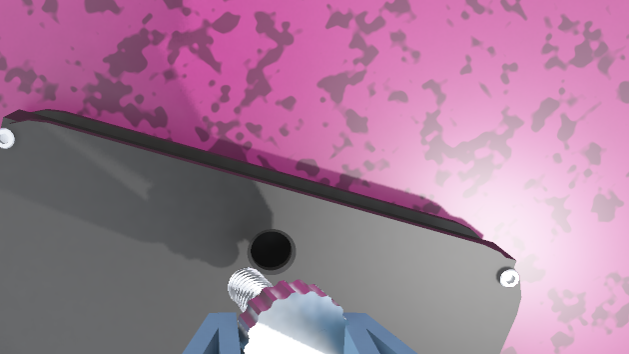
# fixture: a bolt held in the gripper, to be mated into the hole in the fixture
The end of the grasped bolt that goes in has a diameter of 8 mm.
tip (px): (245, 284)
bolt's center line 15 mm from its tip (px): (271, 314)
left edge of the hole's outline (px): (251, 256)
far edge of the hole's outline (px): (275, 271)
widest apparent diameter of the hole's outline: 41 px
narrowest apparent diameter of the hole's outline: 39 px
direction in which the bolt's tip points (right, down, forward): [-0.27, -0.24, 0.93]
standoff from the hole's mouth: 10.3 mm
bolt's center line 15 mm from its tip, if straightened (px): (250, 316)
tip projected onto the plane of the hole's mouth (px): (242, 266)
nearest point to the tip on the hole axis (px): (276, 269)
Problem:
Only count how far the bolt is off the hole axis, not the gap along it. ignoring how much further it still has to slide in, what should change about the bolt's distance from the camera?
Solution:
make it closer
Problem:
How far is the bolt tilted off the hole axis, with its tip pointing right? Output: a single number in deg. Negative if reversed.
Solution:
-15
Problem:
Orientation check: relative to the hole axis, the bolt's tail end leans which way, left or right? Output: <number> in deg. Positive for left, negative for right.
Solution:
-15
